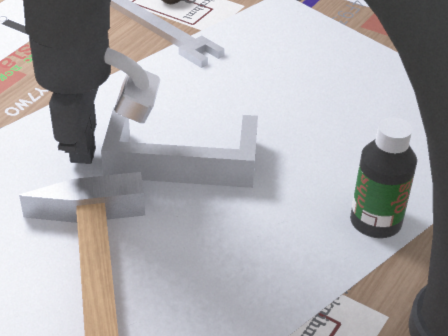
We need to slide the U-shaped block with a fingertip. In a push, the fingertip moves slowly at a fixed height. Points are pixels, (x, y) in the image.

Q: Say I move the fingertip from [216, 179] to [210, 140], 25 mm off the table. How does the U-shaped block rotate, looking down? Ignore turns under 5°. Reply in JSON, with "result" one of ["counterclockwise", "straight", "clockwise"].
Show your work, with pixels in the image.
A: In the image, it goes mostly up.
The center of mass is at [179, 154]. Projected to the push's height, it's at [179, 148].
The push's line passes right of the center of mass.
Pushing up, right of the center of mass, turns it counterclockwise.
Answer: {"result": "counterclockwise"}
